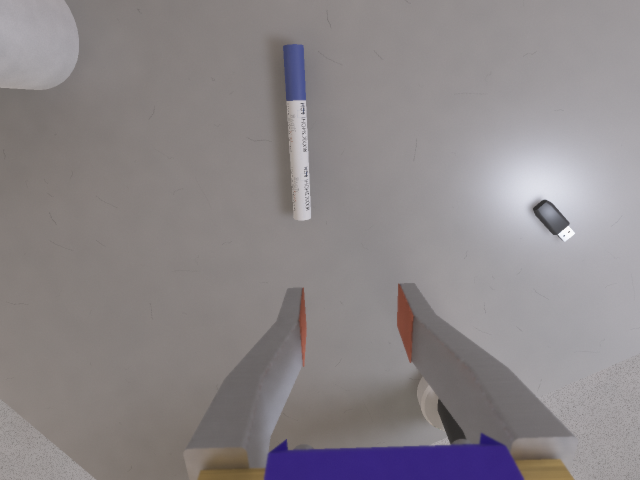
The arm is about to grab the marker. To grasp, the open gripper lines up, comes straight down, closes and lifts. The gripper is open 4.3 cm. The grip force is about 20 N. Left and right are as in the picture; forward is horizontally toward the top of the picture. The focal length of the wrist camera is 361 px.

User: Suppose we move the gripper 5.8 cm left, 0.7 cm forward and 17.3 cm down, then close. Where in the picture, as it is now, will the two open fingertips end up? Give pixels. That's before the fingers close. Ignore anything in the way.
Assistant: [249, 202] and [297, 199]

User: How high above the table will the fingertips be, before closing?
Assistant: 0.5 cm

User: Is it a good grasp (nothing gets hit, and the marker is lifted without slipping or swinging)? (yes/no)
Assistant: no

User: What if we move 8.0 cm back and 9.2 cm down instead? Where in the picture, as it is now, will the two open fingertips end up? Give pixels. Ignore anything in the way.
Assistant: [311, 336] and [366, 334]

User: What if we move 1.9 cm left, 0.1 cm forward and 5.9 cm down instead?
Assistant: [278, 257] and [347, 254]

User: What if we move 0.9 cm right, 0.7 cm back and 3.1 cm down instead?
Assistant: [323, 290] and [401, 287]

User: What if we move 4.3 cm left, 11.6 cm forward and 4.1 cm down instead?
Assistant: [213, 44] and [305, 39]
